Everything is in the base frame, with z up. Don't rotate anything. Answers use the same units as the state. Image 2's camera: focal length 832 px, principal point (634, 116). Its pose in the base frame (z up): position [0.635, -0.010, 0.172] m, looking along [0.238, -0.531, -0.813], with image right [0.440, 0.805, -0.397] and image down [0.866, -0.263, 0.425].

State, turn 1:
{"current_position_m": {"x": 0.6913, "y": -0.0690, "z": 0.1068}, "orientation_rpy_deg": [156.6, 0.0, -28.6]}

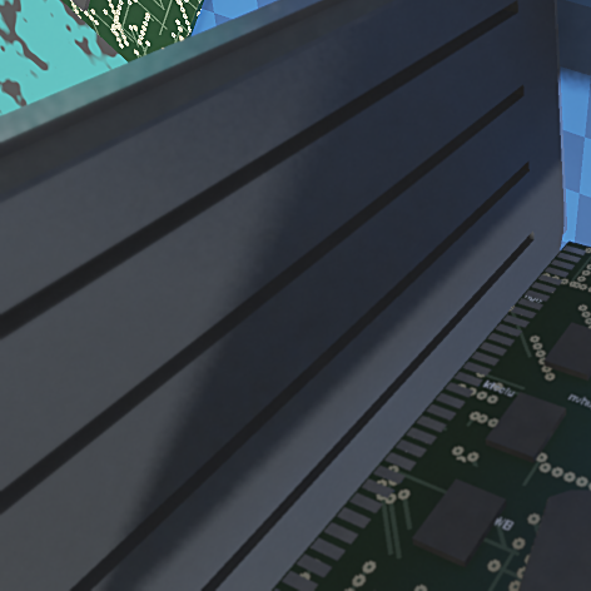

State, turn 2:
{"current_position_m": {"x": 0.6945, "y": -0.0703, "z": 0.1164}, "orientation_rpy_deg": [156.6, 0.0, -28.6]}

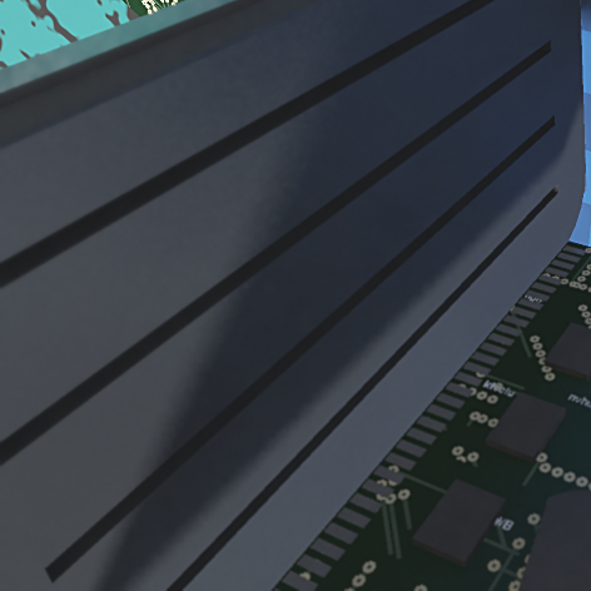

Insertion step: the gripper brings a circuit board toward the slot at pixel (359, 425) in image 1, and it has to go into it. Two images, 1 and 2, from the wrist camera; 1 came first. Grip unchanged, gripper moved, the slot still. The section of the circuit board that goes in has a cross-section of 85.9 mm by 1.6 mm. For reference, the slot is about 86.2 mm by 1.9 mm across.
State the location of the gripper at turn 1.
{"x": 0.6913, "y": -0.0690, "z": 0.1068}
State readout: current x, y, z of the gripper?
{"x": 0.6945, "y": -0.0703, "z": 0.1164}
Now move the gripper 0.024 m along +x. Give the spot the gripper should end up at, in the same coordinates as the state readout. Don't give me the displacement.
{"x": 0.7185, "y": -0.0703, "z": 0.1164}
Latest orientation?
[156.6, 0.0, -28.6]
